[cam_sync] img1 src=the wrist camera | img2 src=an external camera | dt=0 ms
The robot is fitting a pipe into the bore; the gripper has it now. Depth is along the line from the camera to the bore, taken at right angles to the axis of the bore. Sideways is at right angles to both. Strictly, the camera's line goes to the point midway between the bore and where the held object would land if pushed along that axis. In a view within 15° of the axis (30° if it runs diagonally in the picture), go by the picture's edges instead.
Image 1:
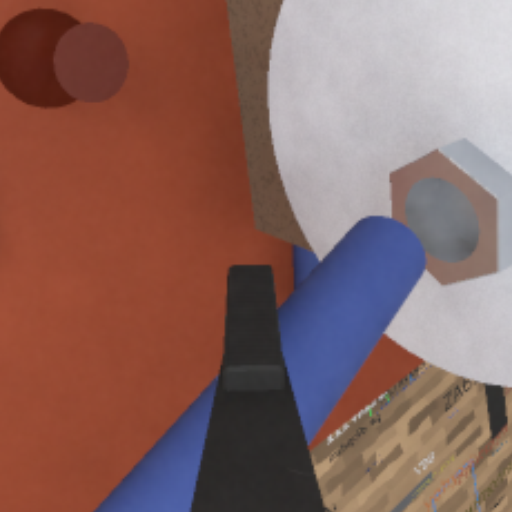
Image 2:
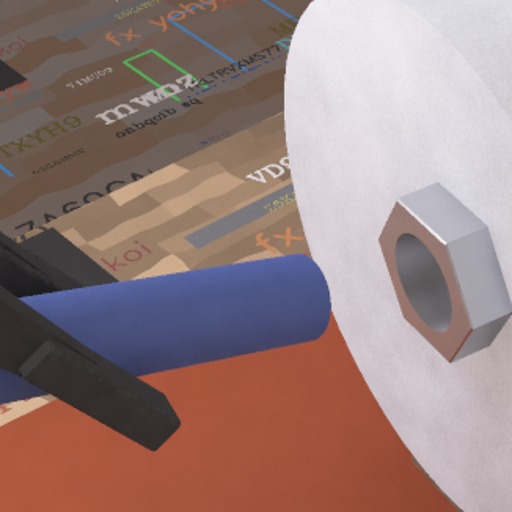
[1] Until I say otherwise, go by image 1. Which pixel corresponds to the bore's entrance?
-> x=440, y=220

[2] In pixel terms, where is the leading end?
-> x=385, y=252

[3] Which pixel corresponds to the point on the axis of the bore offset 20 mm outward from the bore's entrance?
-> x=386, y=246

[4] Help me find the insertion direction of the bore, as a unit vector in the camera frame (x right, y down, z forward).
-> [0.80, -0.28, 0.53]

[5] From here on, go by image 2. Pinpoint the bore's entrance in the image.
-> x=423, y=282

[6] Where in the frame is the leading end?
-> x=303, y=297

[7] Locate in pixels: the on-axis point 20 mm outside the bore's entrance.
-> x=342, y=316

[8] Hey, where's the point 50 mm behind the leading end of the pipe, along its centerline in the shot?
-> x=89, y=336

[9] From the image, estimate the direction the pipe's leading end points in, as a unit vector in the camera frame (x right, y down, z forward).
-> [0.70, -0.19, 0.69]

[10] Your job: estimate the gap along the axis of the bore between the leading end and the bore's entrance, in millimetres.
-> 27.0 mm

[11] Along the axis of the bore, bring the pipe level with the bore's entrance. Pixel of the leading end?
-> x=414, y=251

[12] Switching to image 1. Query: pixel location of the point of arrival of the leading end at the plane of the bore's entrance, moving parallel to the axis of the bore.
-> x=461, y=214

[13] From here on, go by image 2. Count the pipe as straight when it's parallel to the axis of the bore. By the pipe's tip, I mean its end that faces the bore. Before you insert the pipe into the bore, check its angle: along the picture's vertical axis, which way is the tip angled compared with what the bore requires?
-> Down

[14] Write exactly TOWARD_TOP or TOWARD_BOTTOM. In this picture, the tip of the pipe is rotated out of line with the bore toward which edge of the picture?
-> TOWARD_BOTTOM

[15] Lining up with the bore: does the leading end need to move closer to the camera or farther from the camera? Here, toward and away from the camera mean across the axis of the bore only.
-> Farther

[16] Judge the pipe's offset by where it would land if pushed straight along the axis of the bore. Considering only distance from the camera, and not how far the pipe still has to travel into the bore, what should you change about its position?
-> Move it farther from the camera

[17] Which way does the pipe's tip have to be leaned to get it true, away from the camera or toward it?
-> Toward
